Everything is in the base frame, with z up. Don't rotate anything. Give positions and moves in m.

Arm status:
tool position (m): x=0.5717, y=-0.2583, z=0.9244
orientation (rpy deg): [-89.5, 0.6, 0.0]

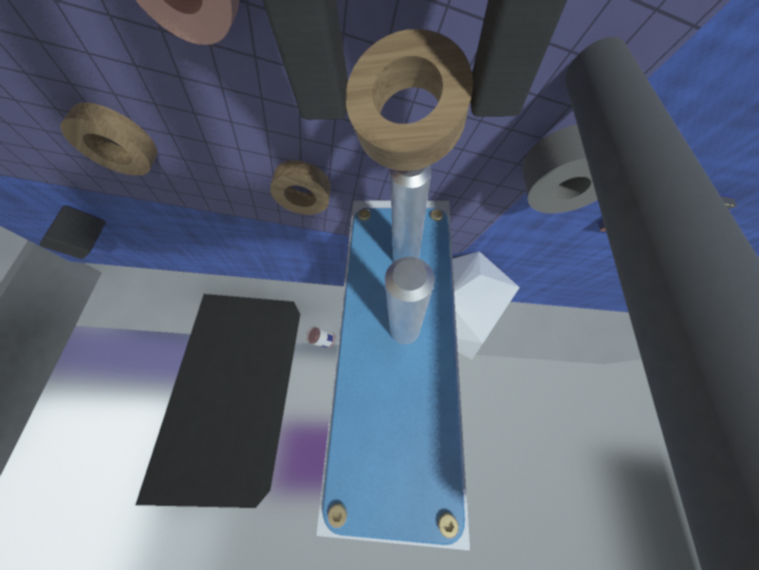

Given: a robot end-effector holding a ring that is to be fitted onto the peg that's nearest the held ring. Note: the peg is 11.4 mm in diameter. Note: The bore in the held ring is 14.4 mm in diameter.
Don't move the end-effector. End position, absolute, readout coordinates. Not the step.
x=0.5717, y=-0.2583, z=0.9244
